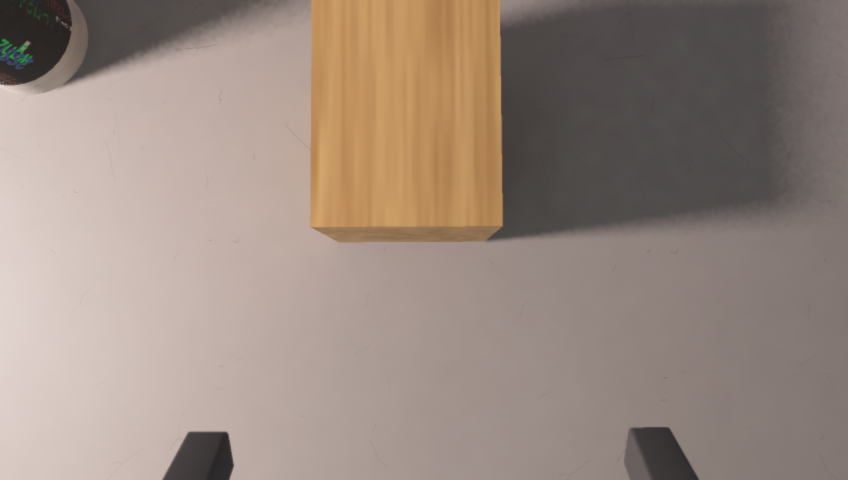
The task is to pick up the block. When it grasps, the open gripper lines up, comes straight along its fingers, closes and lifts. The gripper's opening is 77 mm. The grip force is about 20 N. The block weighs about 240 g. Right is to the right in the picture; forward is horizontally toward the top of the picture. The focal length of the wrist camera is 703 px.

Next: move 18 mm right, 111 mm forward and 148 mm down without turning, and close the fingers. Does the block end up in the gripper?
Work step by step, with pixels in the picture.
Open fingertips: (378, 97) and (563, 95)
Their height above the table: 25 mm
Way in: a finger hits the block at (347, 158).
Answer: No.

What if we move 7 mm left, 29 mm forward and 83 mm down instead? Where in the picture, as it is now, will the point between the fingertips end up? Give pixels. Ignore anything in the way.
(406, 297)

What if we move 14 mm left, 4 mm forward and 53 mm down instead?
(375, 387)

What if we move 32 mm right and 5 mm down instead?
(588, 443)

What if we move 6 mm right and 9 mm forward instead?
(456, 398)

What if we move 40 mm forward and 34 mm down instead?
(428, 250)
